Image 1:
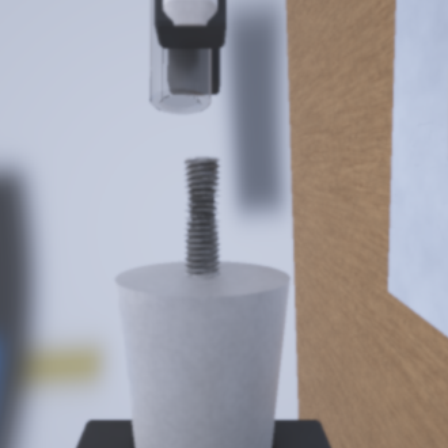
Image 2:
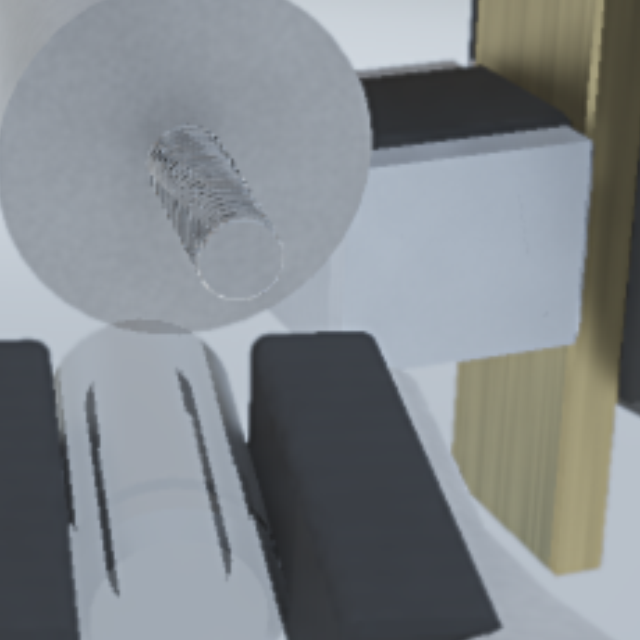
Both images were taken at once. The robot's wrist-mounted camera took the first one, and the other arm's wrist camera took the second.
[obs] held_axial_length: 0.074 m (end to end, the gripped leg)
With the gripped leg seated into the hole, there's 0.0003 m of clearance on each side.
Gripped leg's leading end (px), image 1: [201, 158]
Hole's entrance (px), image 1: [180, 104]
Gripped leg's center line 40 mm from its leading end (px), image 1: [203, 399]
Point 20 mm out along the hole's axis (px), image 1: [180, 213]
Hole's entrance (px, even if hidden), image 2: [138, 401]
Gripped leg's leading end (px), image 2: [241, 261]
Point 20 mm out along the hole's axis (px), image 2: [114, 270]
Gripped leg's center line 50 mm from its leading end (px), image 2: [113, 35]
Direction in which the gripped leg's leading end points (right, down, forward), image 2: [0.11, 0.34, -0.93]
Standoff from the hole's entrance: 11.8 mm
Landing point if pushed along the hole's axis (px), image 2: [267, 338]
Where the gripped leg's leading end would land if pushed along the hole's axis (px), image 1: [201, 85]
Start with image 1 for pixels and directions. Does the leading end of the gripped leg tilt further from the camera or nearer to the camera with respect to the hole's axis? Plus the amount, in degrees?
Nearer, 5.4°
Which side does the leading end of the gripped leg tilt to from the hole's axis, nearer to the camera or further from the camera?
Nearer
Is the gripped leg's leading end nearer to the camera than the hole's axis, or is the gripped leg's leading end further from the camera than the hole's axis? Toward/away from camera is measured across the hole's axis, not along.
Nearer
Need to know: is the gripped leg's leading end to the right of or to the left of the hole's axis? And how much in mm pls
Right, 3.7 mm
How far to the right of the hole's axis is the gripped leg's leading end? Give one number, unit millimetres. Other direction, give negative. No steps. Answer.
3.7
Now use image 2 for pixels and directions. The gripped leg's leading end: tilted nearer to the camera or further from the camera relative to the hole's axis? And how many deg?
Further, 1.6°
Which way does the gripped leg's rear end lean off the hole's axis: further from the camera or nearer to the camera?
Nearer
